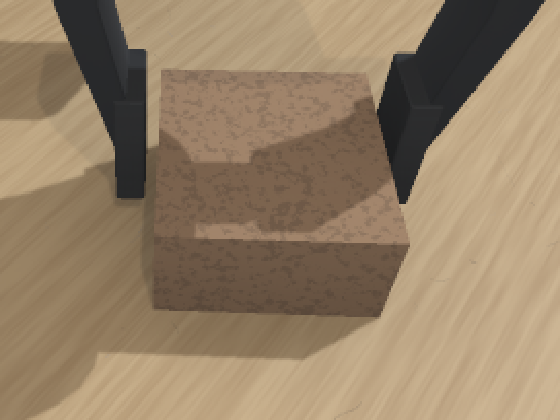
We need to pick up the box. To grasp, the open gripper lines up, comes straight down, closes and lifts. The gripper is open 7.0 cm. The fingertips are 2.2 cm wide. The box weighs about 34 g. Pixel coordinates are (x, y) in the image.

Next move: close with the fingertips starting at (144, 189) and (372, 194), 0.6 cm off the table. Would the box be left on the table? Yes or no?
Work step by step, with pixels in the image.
Way in: clear.
The fingers overlap it by 2.5 cm from their tips.
Width at the pads: 6.2 cm
Once gripped, the pads press on it head-on.
Weight: about 34 g
Center of mass: (264, 186), 0.7 cm horizontally from the middle of where it's gripped
The pads can hold that.
Answer: No
